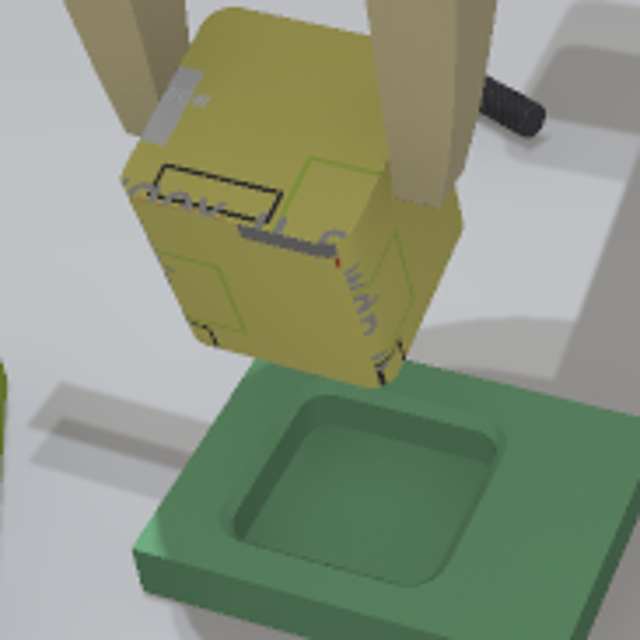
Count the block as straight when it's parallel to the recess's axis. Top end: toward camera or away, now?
toward

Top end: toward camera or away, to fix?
away

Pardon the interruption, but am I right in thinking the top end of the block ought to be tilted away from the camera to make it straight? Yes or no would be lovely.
Yes

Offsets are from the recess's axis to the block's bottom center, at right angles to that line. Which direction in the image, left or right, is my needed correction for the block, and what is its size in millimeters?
Right, 2.3 mm

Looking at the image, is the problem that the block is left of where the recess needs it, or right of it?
It's left of it.

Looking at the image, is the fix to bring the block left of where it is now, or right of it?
The fix is to bring it right.

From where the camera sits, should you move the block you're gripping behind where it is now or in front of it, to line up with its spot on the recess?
In front

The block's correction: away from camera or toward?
Toward the camera.

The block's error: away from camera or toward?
Away from the camera.

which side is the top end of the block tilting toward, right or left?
left
